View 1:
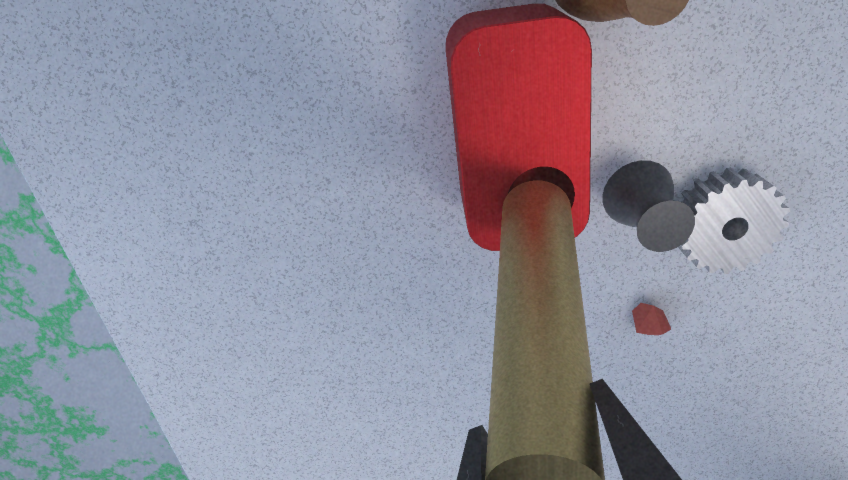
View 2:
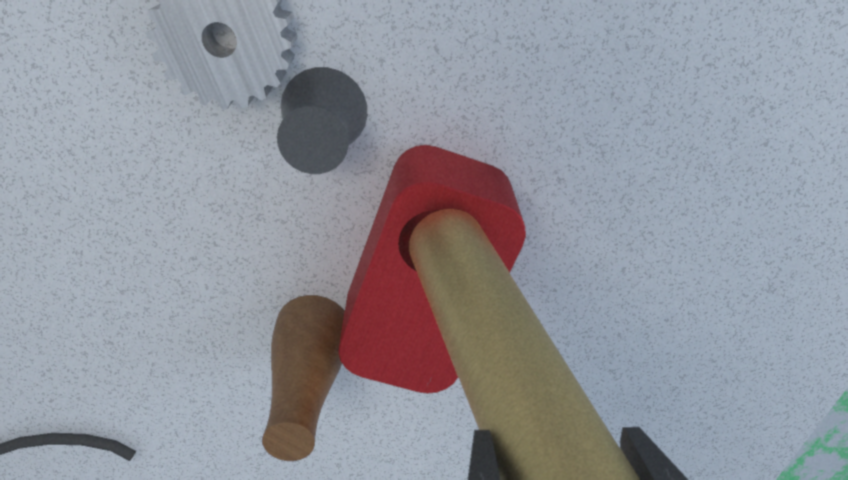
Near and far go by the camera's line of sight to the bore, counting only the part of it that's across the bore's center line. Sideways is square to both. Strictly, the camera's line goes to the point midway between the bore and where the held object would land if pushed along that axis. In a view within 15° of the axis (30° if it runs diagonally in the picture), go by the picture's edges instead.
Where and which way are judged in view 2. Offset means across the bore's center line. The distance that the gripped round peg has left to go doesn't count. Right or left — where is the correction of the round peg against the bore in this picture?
Left
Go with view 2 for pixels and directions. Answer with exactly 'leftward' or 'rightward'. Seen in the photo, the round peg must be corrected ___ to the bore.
leftward
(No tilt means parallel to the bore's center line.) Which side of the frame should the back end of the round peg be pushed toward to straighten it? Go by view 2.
Left
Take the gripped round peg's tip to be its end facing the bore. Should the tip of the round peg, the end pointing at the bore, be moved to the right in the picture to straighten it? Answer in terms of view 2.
Yes
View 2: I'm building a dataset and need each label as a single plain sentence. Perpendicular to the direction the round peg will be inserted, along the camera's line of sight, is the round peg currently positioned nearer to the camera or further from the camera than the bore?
It is positioned nearer to the camera.
